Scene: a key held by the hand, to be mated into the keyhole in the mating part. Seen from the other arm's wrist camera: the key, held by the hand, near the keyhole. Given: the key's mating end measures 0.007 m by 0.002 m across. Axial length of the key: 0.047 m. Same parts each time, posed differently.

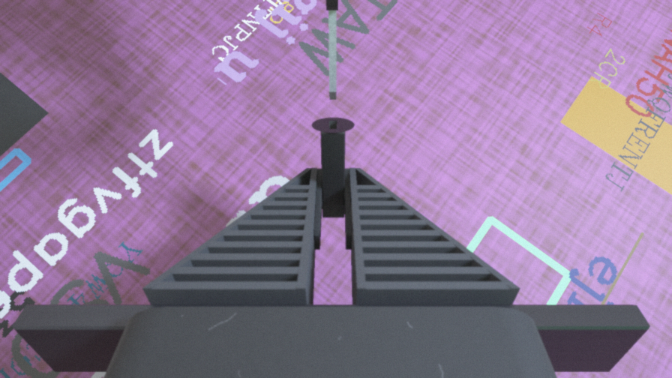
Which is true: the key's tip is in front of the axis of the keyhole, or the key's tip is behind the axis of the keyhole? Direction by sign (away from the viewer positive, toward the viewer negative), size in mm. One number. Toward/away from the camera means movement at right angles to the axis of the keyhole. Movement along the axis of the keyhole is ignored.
0.0
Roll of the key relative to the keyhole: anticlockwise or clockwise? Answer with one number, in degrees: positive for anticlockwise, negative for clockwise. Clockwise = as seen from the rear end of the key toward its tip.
0.0
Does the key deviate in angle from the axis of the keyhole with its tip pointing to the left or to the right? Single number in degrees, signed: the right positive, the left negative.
0.0
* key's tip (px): (332, 98)
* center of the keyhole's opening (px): (333, 124)
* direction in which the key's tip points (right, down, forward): [0.00, 0.87, 0.50]

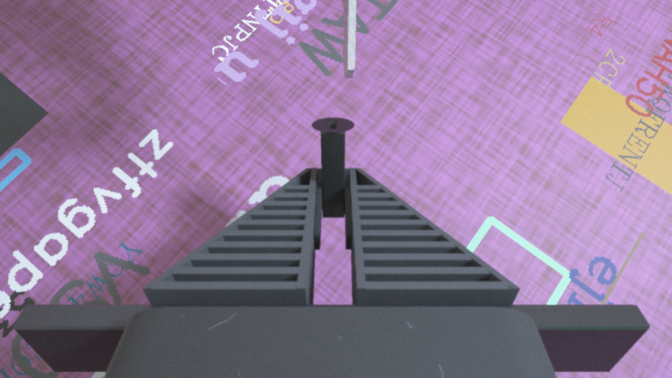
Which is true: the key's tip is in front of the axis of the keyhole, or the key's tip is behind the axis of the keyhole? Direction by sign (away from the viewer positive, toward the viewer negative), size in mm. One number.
0.1
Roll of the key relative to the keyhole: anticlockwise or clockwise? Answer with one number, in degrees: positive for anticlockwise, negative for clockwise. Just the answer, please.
12.2
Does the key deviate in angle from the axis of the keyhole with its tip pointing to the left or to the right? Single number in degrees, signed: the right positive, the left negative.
0.0
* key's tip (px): (348, 77)
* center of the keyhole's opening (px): (333, 124)
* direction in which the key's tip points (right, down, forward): [0.00, 0.87, 0.50]

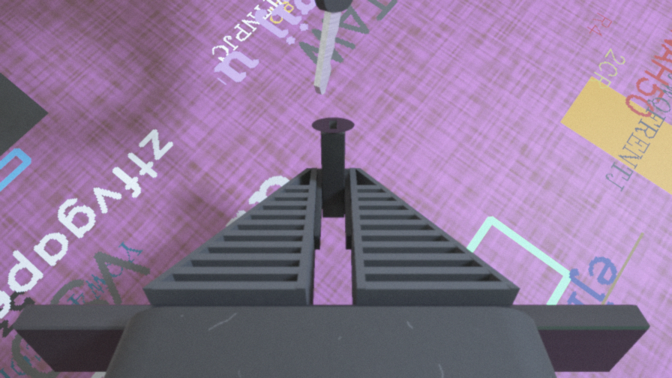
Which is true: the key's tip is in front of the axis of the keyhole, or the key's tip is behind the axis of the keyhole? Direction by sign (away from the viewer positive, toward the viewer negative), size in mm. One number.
7.9
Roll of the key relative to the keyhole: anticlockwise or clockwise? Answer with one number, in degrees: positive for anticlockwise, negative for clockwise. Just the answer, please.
-25.2
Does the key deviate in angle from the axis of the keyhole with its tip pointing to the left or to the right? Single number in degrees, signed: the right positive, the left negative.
-9.9
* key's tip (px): (320, 93)
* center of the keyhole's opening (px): (333, 124)
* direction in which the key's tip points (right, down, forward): [-0.17, 0.82, 0.54]

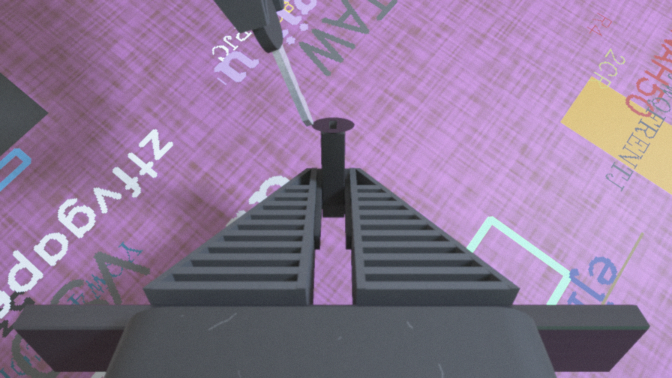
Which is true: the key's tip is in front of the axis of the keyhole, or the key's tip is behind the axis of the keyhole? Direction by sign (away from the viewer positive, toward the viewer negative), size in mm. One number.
-0.7
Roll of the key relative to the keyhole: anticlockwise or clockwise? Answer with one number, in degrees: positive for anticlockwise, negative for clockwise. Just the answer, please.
0.0
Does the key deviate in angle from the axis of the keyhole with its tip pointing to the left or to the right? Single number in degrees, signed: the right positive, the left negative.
19.8
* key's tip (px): (309, 124)
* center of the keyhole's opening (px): (333, 124)
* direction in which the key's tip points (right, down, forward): [0.34, 0.78, 0.53]

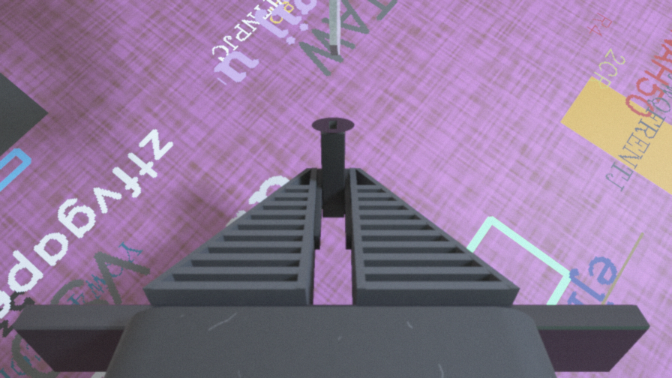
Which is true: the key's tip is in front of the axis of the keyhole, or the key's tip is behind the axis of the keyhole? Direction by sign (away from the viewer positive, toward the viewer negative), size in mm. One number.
-4.7
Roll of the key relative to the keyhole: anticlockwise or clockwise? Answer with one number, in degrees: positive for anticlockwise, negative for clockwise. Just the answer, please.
-8.1
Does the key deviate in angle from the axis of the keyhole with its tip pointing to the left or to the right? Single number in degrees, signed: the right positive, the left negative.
0.1
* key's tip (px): (335, 54)
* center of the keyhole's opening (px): (333, 124)
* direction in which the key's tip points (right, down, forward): [0.00, 0.88, 0.47]

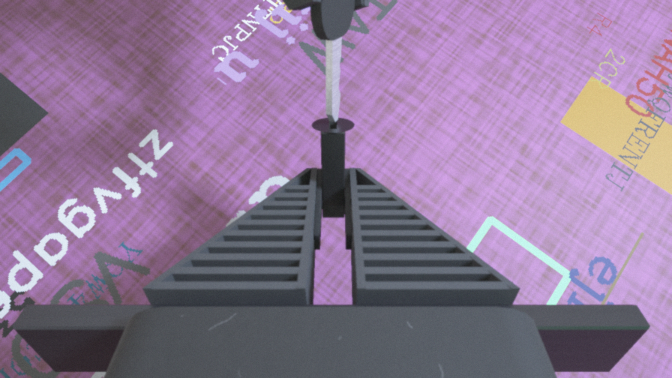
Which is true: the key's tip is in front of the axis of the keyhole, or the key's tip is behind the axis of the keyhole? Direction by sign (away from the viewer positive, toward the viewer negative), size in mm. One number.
1.2
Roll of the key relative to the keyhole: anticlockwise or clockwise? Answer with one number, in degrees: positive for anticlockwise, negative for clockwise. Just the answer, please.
-21.9
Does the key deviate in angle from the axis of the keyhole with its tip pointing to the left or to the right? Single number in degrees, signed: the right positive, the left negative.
-0.6
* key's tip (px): (333, 120)
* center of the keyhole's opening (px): (333, 124)
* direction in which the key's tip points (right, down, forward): [-0.01, 0.85, 0.53]

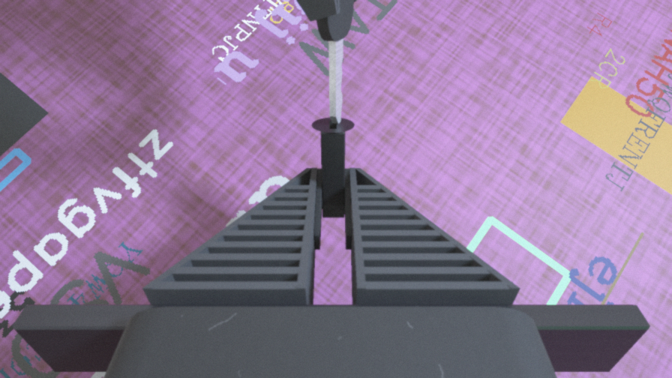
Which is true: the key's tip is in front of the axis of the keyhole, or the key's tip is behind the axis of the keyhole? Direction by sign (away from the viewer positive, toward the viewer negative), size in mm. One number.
1.0
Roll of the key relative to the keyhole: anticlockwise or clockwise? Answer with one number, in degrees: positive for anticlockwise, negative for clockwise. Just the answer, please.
-17.9
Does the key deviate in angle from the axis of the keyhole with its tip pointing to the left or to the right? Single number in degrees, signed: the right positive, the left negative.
0.0
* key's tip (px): (336, 122)
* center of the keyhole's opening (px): (333, 124)
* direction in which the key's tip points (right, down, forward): [0.00, 0.87, 0.50]

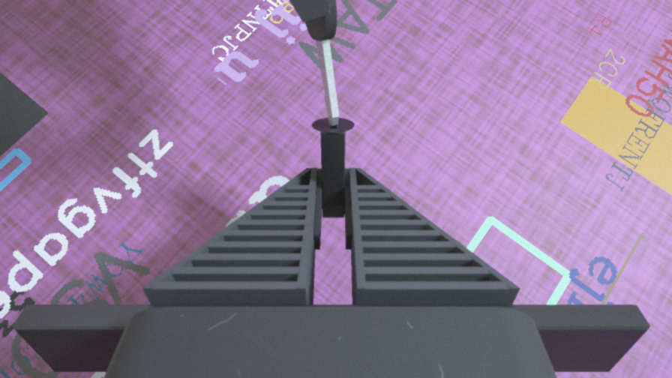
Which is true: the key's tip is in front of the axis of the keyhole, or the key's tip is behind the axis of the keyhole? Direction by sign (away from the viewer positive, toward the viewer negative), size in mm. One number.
-1.2
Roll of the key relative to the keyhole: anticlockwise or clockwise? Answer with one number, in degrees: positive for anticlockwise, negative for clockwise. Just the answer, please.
18.3
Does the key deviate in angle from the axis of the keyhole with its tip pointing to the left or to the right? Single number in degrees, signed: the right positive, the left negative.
7.3
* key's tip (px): (333, 124)
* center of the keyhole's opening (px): (333, 124)
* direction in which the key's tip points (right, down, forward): [0.13, 0.89, 0.44]
